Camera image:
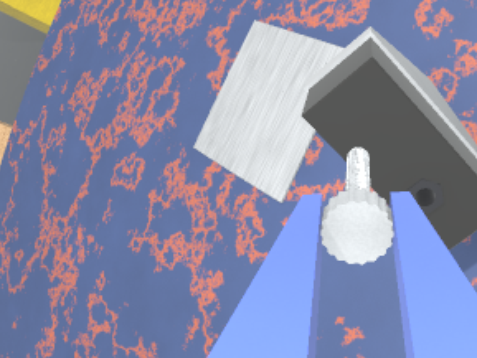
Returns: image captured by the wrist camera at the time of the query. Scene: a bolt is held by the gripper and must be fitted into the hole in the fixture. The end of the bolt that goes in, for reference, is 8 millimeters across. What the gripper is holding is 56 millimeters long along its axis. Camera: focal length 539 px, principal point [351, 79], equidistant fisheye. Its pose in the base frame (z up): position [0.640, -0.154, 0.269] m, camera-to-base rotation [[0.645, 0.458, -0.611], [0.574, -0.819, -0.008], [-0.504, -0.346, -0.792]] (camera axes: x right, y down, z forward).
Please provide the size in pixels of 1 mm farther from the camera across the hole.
2.0
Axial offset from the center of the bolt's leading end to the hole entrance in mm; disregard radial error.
27.2 mm
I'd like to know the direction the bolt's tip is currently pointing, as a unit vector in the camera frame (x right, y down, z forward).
[0.02, -0.22, 0.98]
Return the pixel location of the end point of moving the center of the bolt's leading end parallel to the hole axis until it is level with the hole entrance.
[358, 128]
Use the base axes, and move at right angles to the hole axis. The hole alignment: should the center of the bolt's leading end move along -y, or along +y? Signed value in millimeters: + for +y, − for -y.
-8.8
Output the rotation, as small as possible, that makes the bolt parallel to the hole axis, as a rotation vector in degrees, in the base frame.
[3, 2, -2]
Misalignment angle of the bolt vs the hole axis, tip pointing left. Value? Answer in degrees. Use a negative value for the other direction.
1
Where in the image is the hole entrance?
[425, 197]
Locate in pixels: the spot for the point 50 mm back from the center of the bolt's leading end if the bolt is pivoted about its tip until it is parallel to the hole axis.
[357, 235]
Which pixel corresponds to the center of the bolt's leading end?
[358, 157]
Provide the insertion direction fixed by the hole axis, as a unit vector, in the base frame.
[-0.71, 0.24, -0.66]
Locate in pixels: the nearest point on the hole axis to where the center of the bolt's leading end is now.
[432, 232]
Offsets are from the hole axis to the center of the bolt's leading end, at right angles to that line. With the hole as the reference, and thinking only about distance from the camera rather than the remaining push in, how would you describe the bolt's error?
Closer to the camera than the target
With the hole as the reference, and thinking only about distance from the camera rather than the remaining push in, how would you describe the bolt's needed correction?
Further from the camera
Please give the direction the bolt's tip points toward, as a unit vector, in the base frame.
[-0.69, 0.18, -0.70]
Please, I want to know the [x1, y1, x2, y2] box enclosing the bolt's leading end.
[347, 147, 369, 167]
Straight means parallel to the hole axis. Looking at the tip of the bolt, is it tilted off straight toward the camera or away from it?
Away
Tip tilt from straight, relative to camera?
4° away from the camera.
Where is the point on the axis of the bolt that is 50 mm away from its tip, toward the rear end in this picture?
[357, 223]
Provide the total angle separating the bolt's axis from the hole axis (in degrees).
4°
